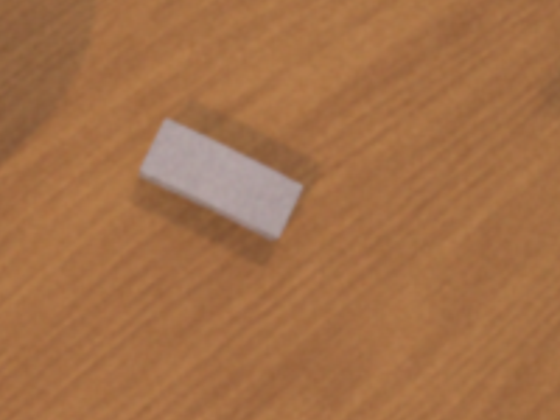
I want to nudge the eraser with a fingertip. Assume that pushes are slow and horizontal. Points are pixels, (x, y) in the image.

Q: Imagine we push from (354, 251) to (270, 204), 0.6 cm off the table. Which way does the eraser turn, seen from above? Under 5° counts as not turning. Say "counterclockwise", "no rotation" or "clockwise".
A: no rotation
